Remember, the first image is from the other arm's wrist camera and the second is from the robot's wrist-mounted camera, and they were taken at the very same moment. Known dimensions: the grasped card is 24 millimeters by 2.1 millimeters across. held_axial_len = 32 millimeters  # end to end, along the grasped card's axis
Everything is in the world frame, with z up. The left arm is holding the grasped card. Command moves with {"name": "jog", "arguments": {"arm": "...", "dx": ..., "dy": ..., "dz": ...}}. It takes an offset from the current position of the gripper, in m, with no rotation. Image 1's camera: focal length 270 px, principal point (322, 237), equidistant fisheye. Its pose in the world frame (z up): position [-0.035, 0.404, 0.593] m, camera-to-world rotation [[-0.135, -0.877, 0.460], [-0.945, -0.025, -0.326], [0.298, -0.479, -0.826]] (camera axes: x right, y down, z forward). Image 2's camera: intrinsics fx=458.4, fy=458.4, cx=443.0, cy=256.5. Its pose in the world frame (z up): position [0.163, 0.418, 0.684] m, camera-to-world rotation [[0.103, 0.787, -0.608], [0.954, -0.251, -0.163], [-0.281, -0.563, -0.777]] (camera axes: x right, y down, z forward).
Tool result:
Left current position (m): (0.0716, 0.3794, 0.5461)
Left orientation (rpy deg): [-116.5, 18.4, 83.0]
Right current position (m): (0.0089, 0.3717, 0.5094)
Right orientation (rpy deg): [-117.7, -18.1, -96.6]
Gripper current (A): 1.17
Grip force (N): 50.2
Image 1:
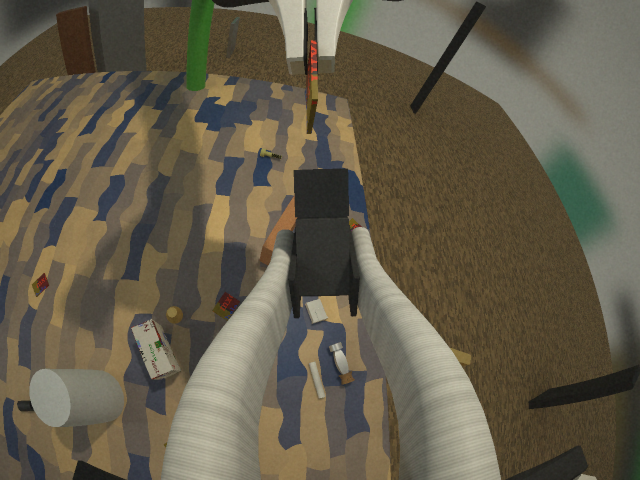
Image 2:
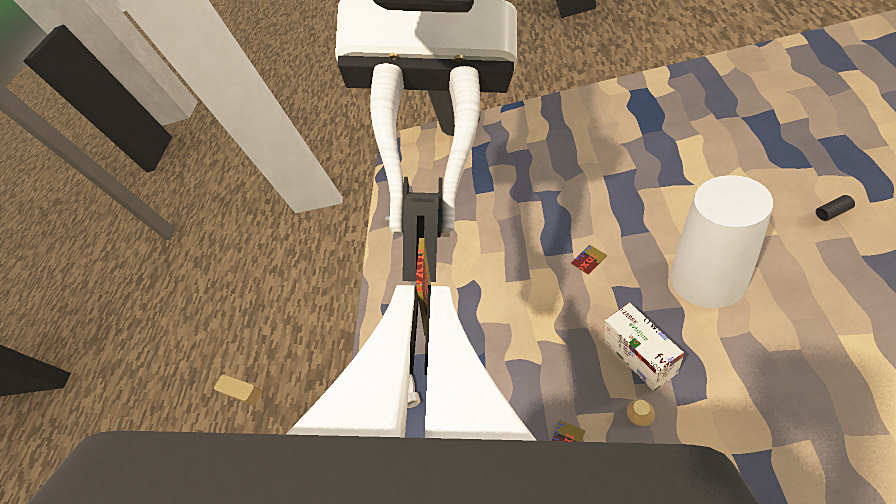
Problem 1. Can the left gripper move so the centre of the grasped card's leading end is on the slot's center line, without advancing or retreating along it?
{"name": "jog", "arguments": {"arm": "left", "dx": -0.0026, "dy": -0.0017, "dz": 0.0036}}
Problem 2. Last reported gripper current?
1.17 A
